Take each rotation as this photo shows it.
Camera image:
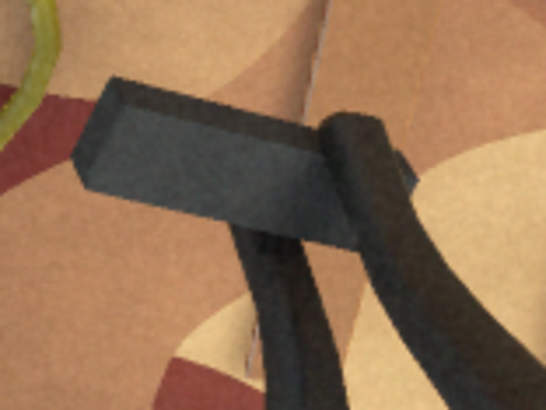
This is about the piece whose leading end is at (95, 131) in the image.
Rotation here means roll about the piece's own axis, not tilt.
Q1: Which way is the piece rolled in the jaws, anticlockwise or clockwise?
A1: Anticlockwise
